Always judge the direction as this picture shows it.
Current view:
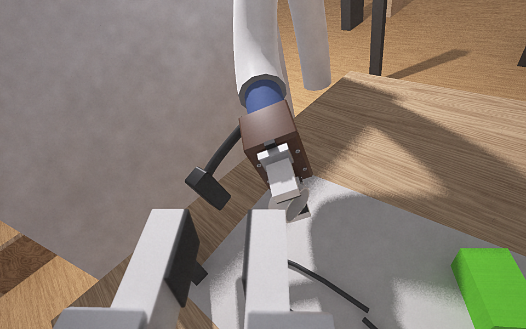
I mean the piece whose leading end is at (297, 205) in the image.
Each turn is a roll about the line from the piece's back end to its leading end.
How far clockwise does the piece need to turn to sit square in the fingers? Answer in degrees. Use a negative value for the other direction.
-18.1
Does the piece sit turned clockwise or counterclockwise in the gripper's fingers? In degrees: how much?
18.1° clockwise
